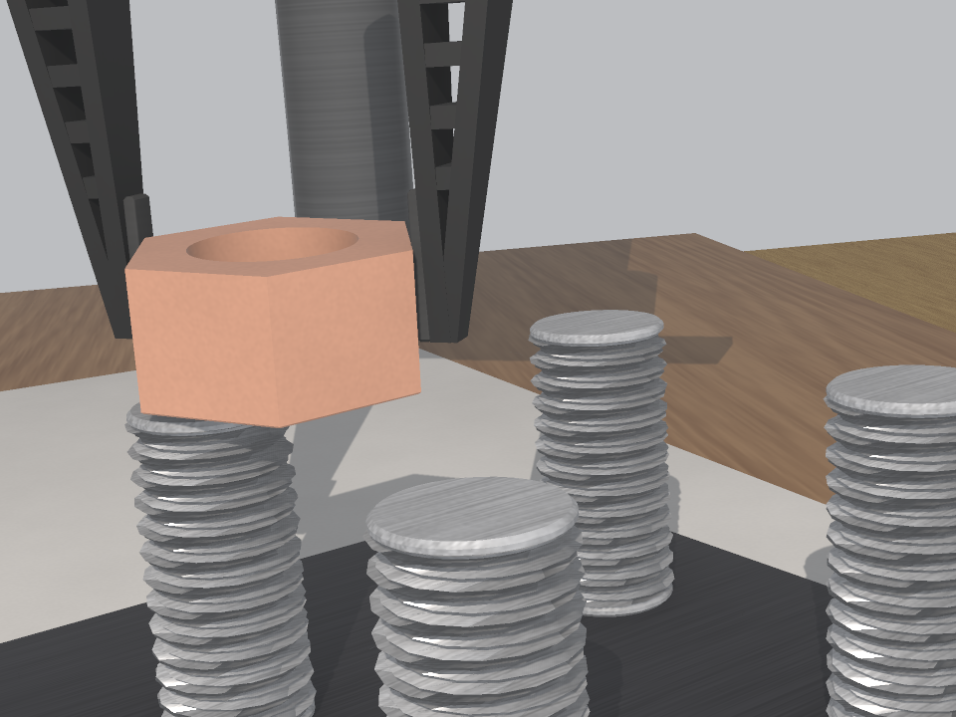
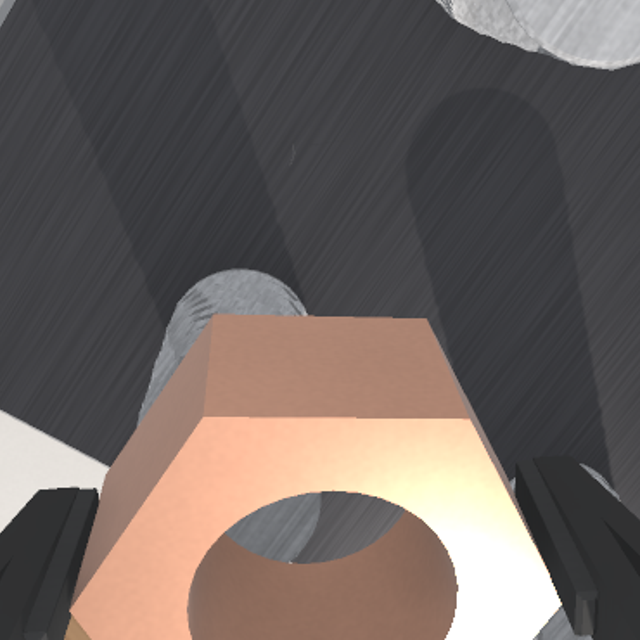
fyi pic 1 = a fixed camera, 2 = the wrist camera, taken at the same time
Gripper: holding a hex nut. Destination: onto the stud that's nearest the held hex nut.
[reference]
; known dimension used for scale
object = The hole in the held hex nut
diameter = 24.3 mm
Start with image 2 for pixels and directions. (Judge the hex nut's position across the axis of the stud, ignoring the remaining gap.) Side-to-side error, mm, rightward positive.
10 mm

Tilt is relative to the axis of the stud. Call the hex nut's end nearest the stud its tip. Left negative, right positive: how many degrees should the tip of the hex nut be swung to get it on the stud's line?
2°

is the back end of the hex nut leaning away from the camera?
yes

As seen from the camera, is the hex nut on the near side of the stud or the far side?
near

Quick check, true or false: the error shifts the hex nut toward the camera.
True
